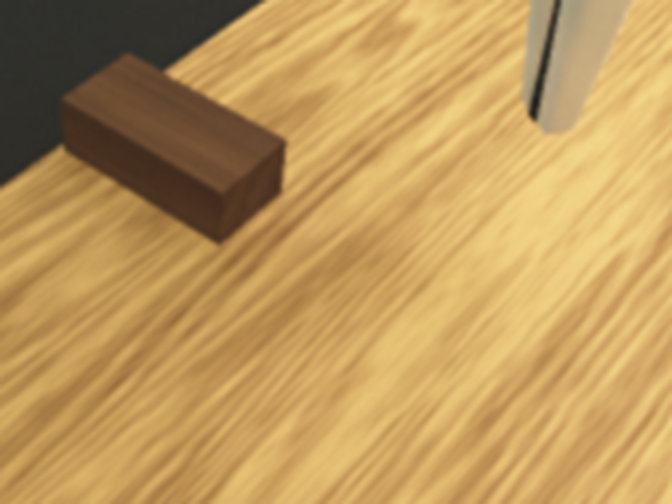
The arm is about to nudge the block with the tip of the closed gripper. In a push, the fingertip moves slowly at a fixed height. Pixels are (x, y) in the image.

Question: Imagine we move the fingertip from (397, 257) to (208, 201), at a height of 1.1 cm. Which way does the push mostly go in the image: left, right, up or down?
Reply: left

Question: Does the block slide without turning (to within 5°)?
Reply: No.
